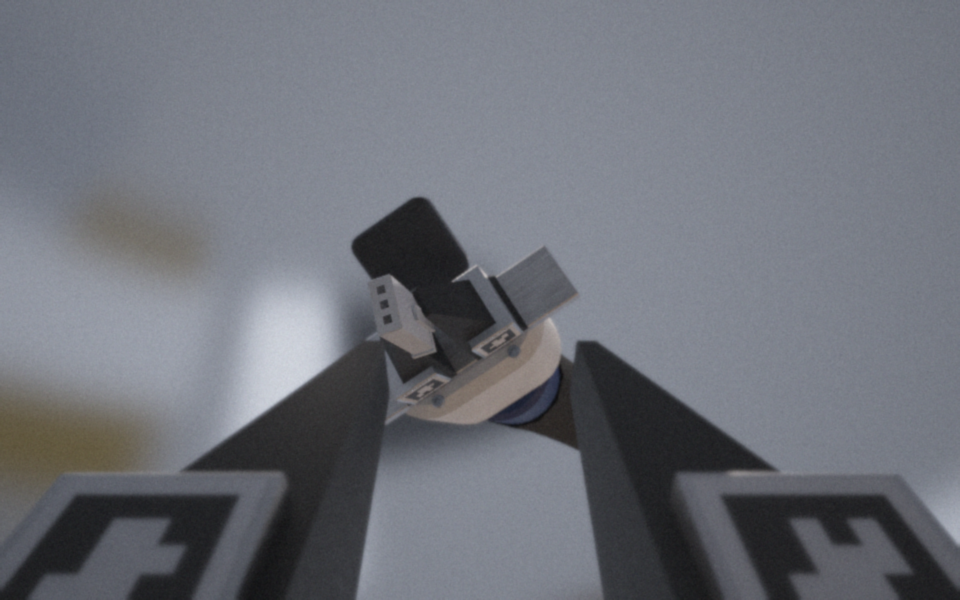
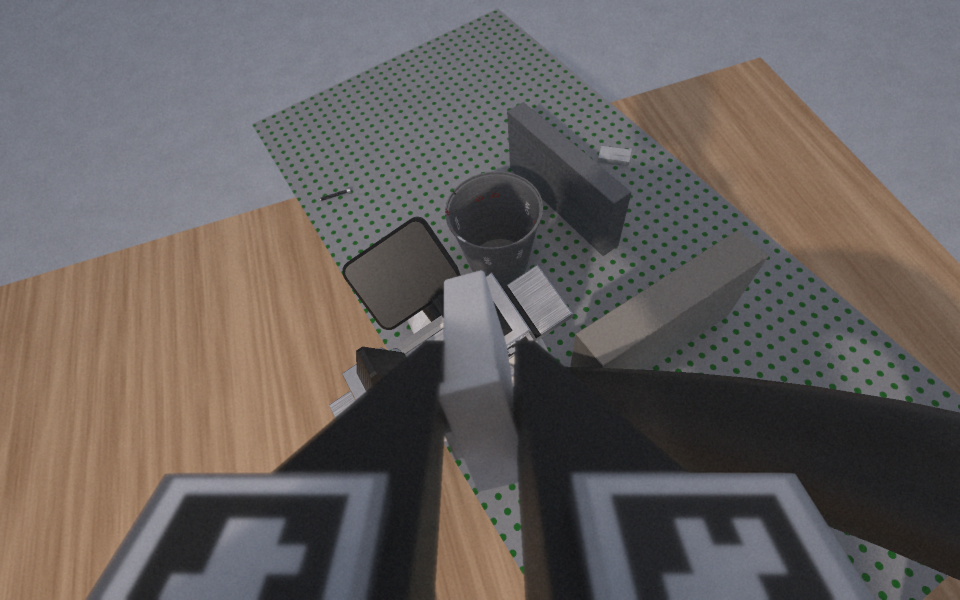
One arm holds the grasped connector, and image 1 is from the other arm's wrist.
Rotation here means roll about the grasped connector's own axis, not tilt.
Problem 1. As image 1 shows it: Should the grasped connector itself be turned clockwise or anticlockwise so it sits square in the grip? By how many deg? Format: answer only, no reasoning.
15° anticlockwise
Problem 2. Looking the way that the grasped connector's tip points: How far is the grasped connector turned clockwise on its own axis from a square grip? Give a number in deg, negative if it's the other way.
-15
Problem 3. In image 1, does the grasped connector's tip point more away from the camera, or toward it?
toward
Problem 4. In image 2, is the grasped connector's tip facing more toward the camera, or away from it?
away
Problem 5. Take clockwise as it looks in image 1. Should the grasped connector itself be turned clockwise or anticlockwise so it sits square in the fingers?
anticlockwise
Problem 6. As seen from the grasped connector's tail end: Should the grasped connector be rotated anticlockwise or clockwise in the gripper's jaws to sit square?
clockwise
